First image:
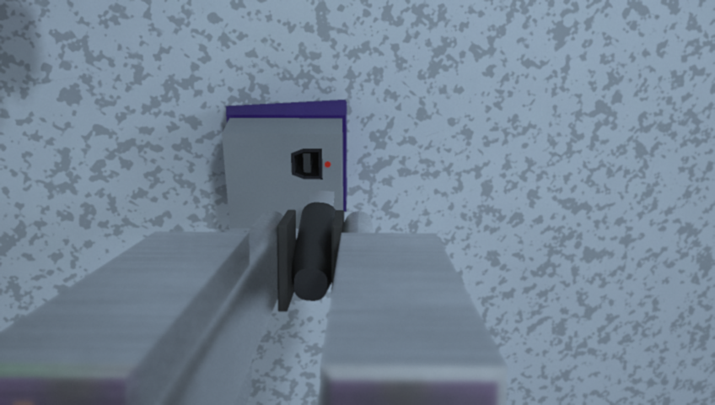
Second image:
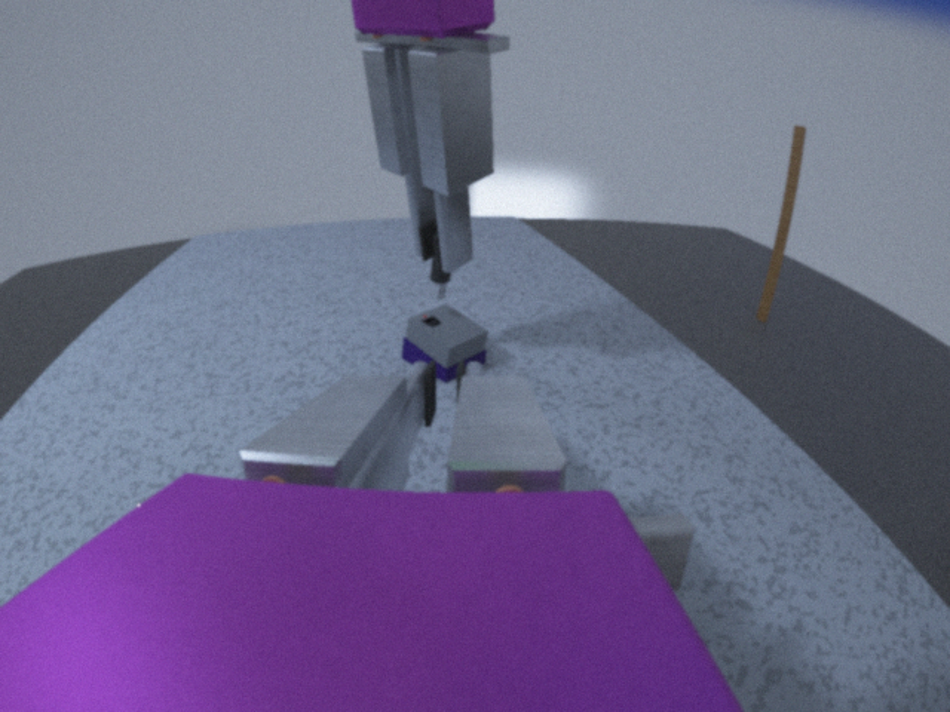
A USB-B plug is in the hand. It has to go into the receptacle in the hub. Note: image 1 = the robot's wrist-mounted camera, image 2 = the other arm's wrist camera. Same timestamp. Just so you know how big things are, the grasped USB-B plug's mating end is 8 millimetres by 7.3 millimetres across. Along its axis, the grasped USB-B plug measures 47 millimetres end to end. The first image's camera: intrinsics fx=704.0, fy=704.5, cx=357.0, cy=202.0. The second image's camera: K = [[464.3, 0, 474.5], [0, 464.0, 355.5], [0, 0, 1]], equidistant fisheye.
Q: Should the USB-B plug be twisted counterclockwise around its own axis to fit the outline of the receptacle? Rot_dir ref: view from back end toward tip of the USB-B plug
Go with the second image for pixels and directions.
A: yes

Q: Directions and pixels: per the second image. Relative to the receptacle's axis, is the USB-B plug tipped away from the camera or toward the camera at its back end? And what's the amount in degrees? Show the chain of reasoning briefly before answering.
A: If it were straight, the USB-B plug would be seen about 61° from end-on
It's seen about 60° from end-on
Its back end leans 61 - 60 = 1° toward the camera, so its tip points away from the camera
Answer: toward, 1 deg

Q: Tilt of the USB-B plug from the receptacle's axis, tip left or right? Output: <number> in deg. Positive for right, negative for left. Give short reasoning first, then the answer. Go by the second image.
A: Tip at (437, 297)
10 mm back along its center line: (439, 282)
If it were straight, that would be at (439, 282)
The difference has a component of 0.1 px left
At about 1.67 px/mm, that's 0.1 / 1.67 = 0.1 mm
Its back end leans asin(0.1 / 10) = 1° that way, so its tip points right
Answer: +1

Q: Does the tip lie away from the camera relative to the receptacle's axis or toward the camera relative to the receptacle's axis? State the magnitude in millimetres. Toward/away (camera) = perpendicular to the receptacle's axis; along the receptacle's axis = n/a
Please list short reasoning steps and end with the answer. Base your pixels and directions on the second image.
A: The second image: tip at (437, 297), receptacle at (432, 321)
The first image: tip at (321, 202), receptacle at (306, 164)
Let g be the gap along the axis, d the offset away from the second image's camera, and s the offset to the right in the second image
s ≈ 1.1 mm
In the second image it looks 15.5 mm out along the axis: 0.85 g + 0.53 d = 15.5
In the first image it looks 6.6 mm across the axis (right is positive): 0.82 d - 0.57 s = 6.6
Solving: g = 12.7 mm, d = 8.8 mm
Answer: away, 8.8 mm
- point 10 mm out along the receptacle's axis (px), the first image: (304, 177)
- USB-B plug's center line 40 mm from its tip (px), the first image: (312, 270)
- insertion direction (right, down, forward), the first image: [0.01, -0.44, 0.90]
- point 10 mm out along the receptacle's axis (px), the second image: (434, 307)
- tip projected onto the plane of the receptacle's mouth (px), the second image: (434, 314)
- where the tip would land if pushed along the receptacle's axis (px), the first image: (323, 184)
